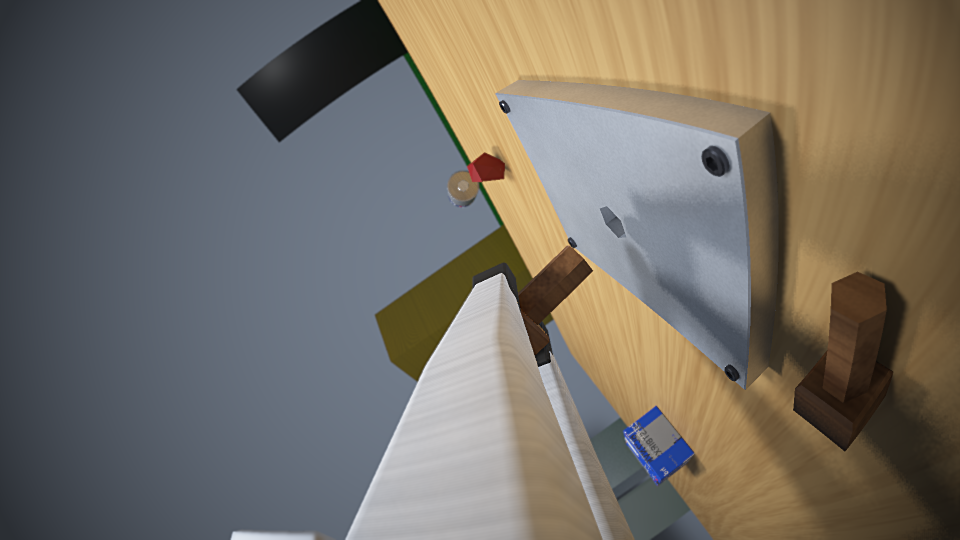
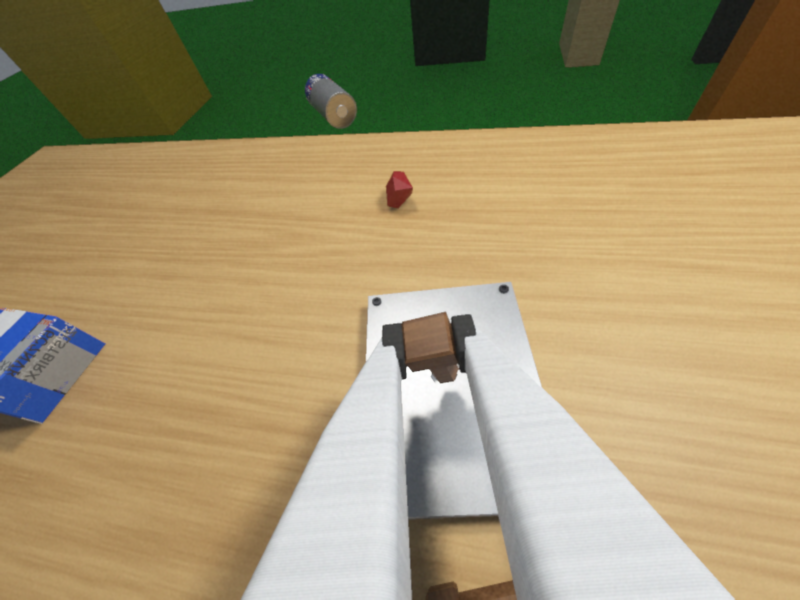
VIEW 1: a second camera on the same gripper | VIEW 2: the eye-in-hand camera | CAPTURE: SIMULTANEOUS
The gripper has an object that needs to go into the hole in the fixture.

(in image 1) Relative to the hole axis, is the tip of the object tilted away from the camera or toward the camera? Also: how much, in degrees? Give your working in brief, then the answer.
If it were straight, the object would be seen about 76° from end-on
It's seen about 83° from end-on
Its back end leans 83 - 76 = 7° away from the camera, so its tip points toward the camera
=> Toward, 7°
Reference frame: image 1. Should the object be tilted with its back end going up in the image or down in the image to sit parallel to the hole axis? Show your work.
Tip at (579, 258)
20 mm back along its center line: (533, 303)
If it were straight, that would be at (527, 295)
The difference has a component of 10.0 px down in the image
At about 3.27 px/mm, that's 10.0 / 3.27 = 3.1 mm
Its back end leans asin(3.1 / 20) = 9° that way, so its tip points up in the image
=> Up
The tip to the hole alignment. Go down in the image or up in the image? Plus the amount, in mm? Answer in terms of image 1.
Up, 2.9 mm
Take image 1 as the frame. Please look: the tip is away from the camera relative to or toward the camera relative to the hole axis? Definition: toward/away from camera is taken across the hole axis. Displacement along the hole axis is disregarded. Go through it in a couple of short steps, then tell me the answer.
Image 1: tip at (579, 258), hole at (612, 222)
Image 2: tip at (445, 371), hole at (443, 375)
Let g be the gap along the axis, d the offset away from image 1's camera, and s the offset downward in image 1
s ≈ 2.9 mm
In image 1 it looks 14.7 mm out along the axis: 0.94 g + 0.35 d = 14.7
In image 2 it looks 0.7 mm across the axis (right is positive): -0.67 d - 0.74 s = 0.7
Solving: g = 17.2 mm, d = -4.2 mm
=> Toward
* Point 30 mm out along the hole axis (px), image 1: (540, 274)
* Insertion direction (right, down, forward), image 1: [0.82, -0.57, 0.02]
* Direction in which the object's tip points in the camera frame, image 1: [0.71, -0.70, -0.07]
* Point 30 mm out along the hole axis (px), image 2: (442, 347)
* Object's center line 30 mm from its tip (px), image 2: (428, 341)
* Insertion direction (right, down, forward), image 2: [0.13, 0.57, 0.81]
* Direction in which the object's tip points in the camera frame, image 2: [0.31, 0.53, 0.79]
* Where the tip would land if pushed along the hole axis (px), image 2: (445, 385)
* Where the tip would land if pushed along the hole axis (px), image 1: (621, 227)
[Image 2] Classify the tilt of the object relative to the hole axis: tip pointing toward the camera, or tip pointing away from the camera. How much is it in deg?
Away, 1°
